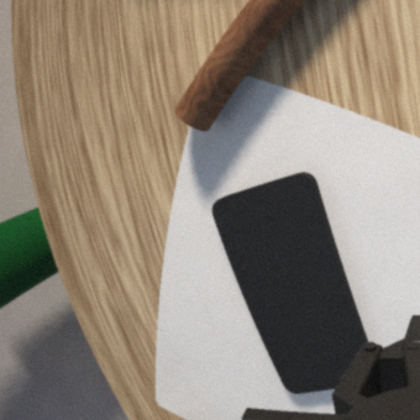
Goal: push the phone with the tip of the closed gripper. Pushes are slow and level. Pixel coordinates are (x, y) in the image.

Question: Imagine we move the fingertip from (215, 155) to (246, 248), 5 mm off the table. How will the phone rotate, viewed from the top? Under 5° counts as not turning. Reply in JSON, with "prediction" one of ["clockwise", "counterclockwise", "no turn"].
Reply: {"prediction": "counterclockwise"}
